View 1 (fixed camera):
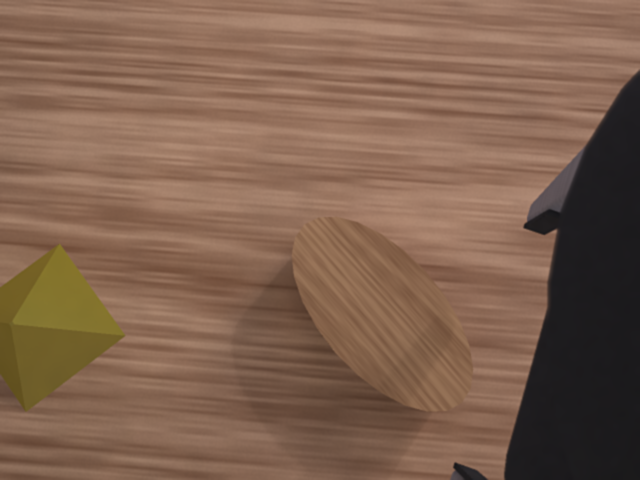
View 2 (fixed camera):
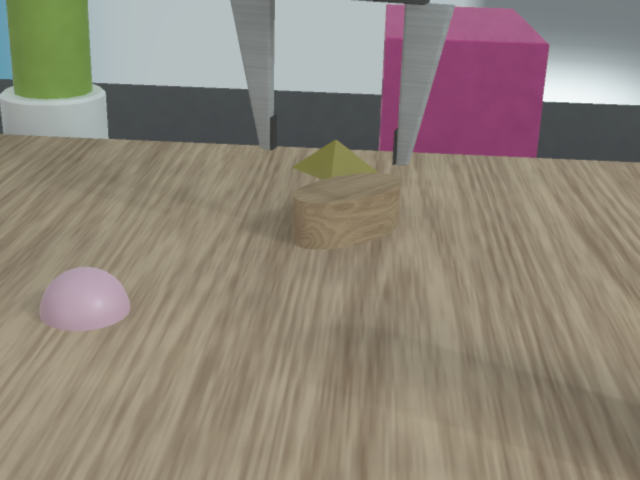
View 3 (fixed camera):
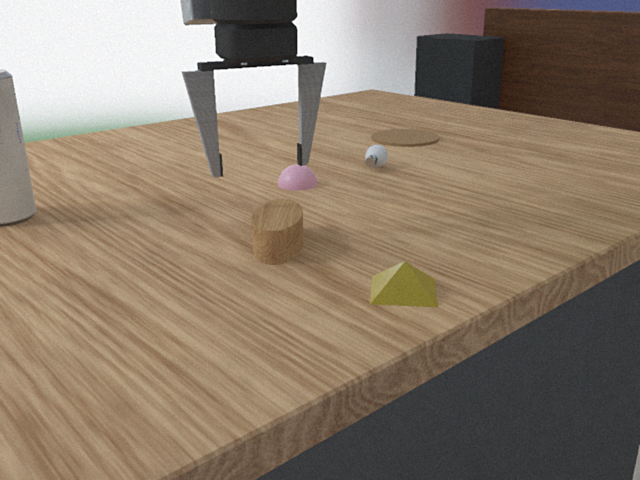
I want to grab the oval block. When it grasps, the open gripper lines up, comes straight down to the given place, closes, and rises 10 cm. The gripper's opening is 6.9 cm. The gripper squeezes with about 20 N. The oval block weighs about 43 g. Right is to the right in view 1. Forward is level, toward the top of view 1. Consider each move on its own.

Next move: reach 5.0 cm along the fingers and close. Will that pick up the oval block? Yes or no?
No

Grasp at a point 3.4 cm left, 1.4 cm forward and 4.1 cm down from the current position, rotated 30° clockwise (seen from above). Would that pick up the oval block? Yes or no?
Yes

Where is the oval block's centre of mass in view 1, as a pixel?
(377, 313)

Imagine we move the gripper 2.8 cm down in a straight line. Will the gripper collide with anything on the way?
No.

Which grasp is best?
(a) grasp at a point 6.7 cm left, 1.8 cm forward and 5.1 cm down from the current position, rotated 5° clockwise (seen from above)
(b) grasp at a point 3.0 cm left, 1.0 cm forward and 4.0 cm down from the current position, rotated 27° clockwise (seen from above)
(b)

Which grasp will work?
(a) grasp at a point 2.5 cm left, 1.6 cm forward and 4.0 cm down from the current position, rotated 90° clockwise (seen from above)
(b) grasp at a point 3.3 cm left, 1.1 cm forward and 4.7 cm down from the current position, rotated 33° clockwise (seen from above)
(b)

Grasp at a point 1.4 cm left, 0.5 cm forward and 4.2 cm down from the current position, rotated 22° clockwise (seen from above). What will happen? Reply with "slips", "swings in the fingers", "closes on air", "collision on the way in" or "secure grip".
secure grip

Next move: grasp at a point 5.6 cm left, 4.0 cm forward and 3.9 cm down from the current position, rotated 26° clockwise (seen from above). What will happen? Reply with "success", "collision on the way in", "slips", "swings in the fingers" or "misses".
slips

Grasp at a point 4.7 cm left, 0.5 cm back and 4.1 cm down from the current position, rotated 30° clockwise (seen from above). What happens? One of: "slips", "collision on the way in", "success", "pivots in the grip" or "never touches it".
collision on the way in
